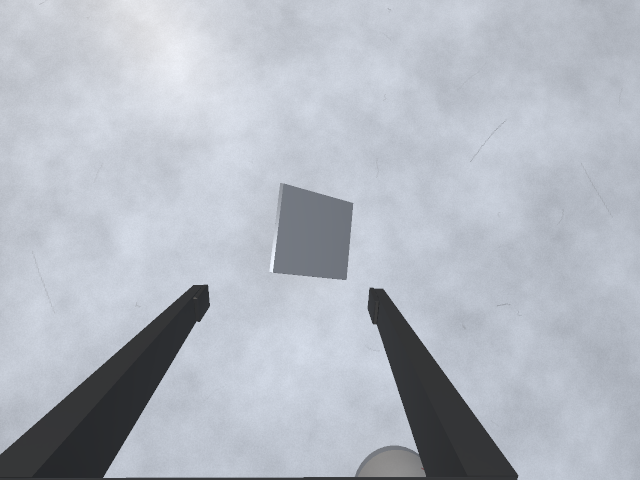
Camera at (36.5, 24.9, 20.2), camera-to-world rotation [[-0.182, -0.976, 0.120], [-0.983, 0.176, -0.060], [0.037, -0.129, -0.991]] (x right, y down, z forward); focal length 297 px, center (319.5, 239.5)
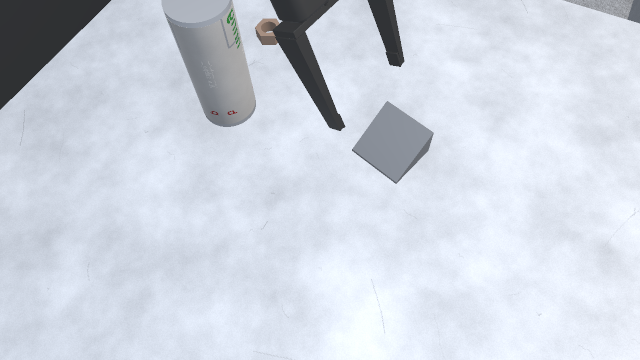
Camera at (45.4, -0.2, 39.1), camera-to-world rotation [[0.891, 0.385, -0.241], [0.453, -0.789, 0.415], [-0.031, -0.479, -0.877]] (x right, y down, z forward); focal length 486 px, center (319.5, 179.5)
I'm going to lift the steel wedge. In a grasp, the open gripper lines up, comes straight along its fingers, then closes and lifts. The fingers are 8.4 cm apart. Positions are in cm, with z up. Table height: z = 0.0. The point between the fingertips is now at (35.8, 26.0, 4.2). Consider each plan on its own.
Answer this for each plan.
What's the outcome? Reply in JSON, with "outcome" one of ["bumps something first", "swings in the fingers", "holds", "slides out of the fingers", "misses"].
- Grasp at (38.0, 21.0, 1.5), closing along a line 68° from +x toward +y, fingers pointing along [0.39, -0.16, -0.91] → {"outcome": "bumps something first"}
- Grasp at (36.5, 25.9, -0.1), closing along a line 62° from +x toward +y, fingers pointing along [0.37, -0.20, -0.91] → {"outcome": "bumps something first"}
